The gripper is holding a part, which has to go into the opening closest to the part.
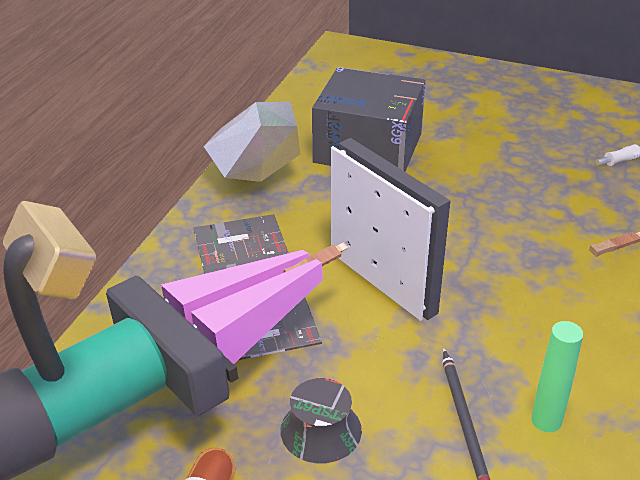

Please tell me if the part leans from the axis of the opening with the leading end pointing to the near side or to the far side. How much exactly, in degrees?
0°
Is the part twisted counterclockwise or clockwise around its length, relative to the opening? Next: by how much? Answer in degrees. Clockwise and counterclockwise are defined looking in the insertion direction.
Unclear from this view: probably between 27° clockwise and 29° counterclockwise. I'd look again from closer, or from another side.
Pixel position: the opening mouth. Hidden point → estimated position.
(375, 229)
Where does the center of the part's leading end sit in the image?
(345, 246)
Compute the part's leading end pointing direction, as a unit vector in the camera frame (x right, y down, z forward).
[0.78, -0.40, 0.48]
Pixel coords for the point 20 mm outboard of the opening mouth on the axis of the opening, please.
(354, 240)
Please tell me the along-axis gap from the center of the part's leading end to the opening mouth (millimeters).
28.8 mm
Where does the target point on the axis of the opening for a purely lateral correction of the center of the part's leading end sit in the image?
(345, 245)
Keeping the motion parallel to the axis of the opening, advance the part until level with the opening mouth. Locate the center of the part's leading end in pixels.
(375, 229)
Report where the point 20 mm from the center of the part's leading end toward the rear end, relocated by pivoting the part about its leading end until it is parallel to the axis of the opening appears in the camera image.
(323, 257)
